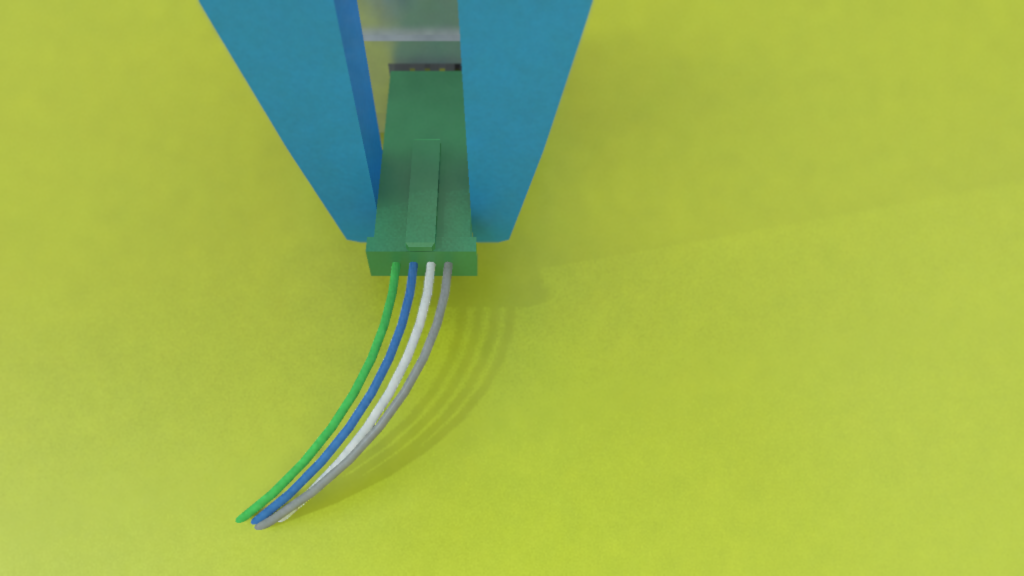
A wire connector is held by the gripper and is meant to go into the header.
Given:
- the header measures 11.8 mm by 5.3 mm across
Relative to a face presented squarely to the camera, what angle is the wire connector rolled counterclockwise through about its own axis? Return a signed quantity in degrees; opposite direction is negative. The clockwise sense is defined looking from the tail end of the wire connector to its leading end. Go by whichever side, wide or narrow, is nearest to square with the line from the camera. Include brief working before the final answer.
Across its leading end, its midline runs from [392, 81] to [475, 81]
Square to the camera, that would run from [392, 78] to [475, 85]
So it's rolled about 7° counterclockwise
=> 7
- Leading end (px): [434, 81]
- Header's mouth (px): [434, 78]
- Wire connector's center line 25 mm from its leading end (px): [424, 234]
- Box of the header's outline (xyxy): [387, 63, 479, 92]
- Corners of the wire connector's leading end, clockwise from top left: [390, 69], [475, 69], [476, 94], [394, 94]
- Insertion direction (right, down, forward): [0.00, -0.84, 0.55]
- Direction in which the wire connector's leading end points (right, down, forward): [0.00, -0.84, 0.55]
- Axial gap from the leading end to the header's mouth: 1.0 mm
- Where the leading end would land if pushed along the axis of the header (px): [434, 76]
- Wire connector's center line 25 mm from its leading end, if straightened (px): [424, 233]
